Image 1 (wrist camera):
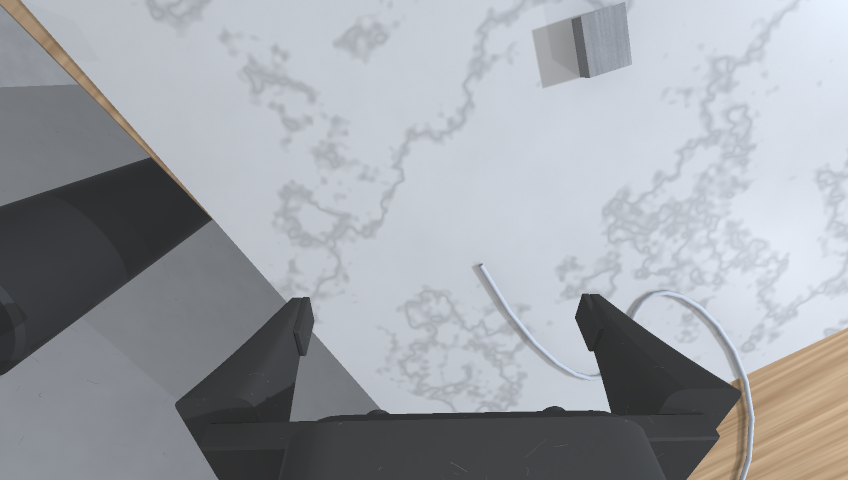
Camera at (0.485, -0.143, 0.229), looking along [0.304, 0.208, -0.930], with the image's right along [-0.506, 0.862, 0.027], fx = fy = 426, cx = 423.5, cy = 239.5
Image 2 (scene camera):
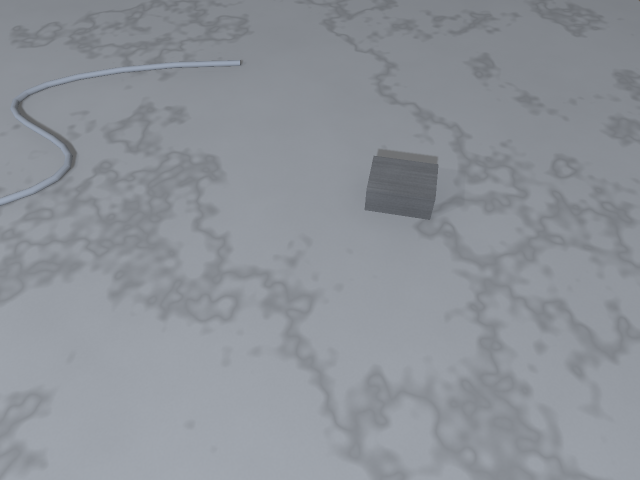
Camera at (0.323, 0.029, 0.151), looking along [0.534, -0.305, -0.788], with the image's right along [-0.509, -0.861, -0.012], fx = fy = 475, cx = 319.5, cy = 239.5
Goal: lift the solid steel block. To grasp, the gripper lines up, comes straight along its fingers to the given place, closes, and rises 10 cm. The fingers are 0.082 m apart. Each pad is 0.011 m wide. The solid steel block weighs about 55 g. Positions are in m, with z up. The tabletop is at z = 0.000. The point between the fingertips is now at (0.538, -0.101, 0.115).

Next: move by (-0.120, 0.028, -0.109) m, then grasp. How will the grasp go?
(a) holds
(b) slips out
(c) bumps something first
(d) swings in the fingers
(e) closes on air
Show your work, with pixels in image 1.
Open fingertips: (526, 21) and (698, 22)
Their height above the table: 0.006 m
Way in: clear.
The fingers overlap it by 0.008 m from their tips.
Width at the pads: 0.022 m
Once gripped, the pads press on it about 5° from head-on.
Weight: about 55 g
Center of mass: (601, 41)
The pads can hold that.
Answer: a

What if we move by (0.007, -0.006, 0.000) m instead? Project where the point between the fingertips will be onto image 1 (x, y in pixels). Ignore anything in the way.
(417, 315)

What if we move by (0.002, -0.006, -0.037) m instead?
(421, 255)

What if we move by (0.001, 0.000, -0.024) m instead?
(440, 274)

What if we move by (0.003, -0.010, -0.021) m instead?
(411, 269)

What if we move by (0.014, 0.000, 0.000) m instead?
(423, 339)

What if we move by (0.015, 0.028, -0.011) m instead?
(488, 356)

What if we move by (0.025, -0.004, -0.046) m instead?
(399, 292)

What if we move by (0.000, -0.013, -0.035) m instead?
(409, 244)
